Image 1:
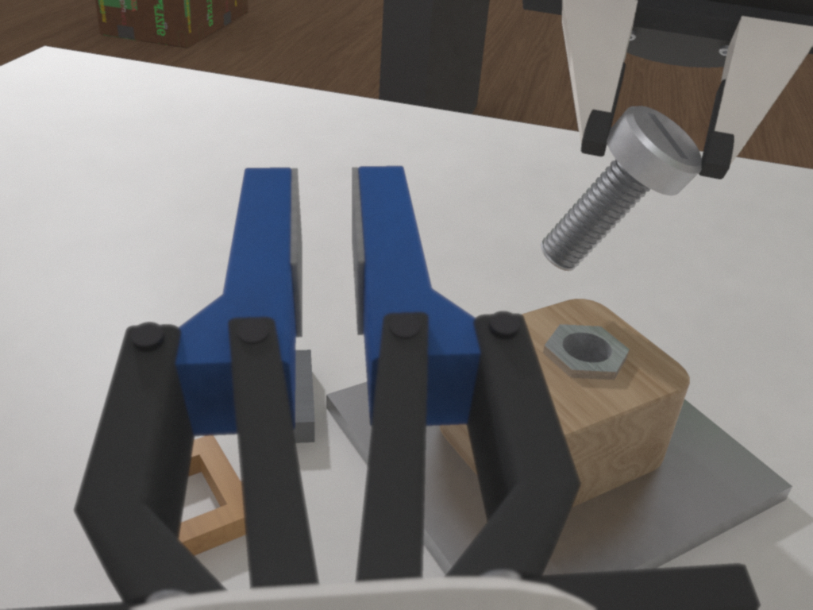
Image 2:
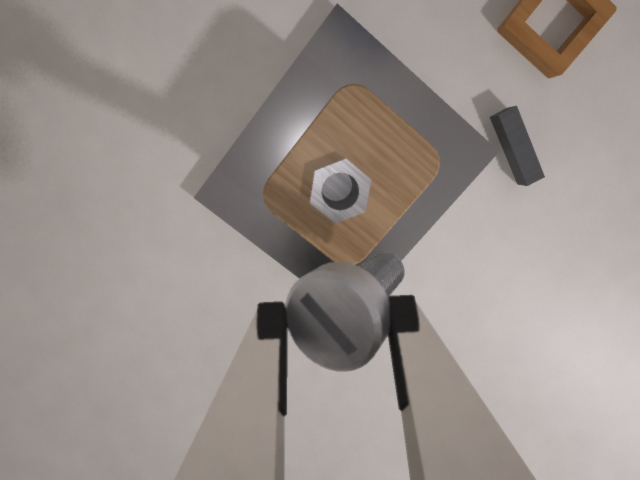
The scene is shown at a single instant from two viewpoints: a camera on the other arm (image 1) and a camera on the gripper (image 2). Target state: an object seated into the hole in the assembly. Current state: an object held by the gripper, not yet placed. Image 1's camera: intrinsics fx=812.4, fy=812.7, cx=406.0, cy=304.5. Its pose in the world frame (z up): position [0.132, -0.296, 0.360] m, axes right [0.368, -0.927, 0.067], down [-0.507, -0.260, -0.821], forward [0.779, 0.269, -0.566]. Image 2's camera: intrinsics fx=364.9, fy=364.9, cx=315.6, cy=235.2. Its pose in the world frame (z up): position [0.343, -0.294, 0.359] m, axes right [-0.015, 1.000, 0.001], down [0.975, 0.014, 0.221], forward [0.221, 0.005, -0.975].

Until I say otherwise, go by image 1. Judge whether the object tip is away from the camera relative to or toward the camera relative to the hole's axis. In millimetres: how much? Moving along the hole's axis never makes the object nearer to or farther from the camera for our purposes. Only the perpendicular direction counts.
away, 32.8 mm
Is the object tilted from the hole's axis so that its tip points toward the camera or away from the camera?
away
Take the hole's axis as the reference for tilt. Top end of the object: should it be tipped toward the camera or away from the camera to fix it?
away
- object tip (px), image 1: (557, 255)
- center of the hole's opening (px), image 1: (587, 347)
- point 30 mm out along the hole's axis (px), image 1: (605, 271)
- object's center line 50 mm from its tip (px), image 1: (649, 155)
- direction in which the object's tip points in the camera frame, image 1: [-0.48, 0.61, 0.63]
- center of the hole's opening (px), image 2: (340, 191)
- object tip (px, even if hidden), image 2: (386, 269)
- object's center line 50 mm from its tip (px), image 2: (339, 312)
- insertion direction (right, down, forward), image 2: [0.00, -0.22, 0.98]
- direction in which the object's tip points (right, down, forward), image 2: [0.45, -0.18, 0.87]
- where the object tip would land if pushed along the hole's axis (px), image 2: (381, 260)
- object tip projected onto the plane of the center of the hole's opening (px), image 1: (551, 286)
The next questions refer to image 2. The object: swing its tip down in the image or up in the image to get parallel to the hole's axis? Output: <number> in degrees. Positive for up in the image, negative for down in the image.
+0.9
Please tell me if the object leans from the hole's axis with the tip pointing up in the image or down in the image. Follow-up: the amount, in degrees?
down, 0.9°
